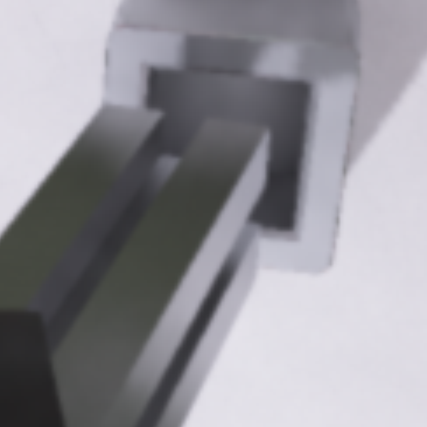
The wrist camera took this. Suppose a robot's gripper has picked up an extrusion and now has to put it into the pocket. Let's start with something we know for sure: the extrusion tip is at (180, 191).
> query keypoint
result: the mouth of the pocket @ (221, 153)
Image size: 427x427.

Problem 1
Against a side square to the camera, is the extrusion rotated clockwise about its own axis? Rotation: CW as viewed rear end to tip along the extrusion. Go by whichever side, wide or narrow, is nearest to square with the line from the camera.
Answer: no
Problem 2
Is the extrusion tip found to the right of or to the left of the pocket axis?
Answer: left
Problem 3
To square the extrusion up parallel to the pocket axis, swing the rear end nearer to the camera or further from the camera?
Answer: nearer
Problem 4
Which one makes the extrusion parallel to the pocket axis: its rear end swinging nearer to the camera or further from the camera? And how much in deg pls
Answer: 4° nearer
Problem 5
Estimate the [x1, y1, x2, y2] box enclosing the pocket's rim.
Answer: [135, 69, 313, 234]
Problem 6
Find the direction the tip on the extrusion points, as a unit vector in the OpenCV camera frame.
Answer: [0.36, -0.46, 0.81]
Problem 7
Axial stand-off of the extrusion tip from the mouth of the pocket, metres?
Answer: 0.0136 m
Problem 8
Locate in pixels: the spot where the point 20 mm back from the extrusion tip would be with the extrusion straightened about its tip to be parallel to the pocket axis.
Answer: (166, 262)
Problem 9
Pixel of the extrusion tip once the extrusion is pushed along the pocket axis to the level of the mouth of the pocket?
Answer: (188, 149)
